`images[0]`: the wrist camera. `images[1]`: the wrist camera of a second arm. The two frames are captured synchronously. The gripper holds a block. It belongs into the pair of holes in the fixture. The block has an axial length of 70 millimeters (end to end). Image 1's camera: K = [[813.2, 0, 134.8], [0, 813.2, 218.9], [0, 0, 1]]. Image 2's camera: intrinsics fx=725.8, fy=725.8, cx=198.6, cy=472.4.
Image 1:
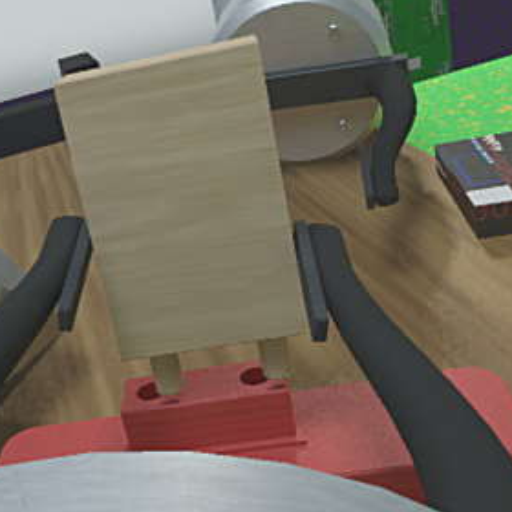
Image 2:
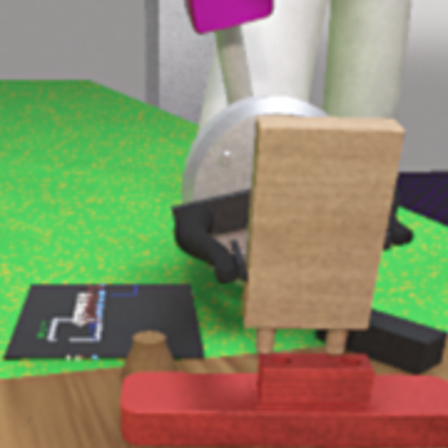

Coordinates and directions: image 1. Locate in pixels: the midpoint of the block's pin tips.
x=224, y=381
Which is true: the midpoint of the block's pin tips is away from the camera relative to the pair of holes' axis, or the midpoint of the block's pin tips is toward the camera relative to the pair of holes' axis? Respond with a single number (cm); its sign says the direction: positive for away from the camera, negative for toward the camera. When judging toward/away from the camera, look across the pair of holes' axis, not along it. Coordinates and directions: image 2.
0.26
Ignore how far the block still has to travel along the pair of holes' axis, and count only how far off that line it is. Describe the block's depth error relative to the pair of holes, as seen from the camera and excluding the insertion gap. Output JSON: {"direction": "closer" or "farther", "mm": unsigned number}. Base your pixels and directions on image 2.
{"direction": "farther", "mm": 2.6}
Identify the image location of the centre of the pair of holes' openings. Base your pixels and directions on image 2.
x=315, y=361
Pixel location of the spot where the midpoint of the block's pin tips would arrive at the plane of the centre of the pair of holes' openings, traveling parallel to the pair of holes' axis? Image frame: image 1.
x=226, y=390
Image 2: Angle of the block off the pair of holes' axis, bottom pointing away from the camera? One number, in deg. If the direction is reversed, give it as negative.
6
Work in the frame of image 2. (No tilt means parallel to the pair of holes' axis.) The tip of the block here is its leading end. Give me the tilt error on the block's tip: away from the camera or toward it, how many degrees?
Away from the camera, 6°
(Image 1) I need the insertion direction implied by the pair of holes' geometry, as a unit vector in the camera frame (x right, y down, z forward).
[0.23, 0.90, 0.37]
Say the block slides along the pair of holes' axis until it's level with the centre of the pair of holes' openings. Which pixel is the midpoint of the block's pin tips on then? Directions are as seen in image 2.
x=298, y=356
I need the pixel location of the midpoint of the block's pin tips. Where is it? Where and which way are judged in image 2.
x=299, y=350
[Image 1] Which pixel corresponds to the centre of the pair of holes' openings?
x=202, y=383
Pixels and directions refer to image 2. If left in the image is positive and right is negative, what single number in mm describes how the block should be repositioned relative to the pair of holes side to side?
-5.8 mm
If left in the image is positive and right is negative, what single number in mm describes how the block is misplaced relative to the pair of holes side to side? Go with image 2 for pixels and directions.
+5.8 mm
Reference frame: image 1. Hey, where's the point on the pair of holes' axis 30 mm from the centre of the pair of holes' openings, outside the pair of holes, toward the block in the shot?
x=174, y=264
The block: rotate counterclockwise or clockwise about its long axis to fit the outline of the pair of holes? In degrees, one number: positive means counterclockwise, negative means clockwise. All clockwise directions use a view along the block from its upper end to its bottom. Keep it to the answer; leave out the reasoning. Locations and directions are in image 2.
0
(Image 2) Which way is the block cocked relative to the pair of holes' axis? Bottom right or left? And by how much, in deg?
left, 1°
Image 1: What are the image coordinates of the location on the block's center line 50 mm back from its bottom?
x=177, y=160
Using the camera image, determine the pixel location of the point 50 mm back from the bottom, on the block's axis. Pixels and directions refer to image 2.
x=319, y=198
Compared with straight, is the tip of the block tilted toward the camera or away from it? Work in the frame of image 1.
The tip is tilted 6° toward the camera.
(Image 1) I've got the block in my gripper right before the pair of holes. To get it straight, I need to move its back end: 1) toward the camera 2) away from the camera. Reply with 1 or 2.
1
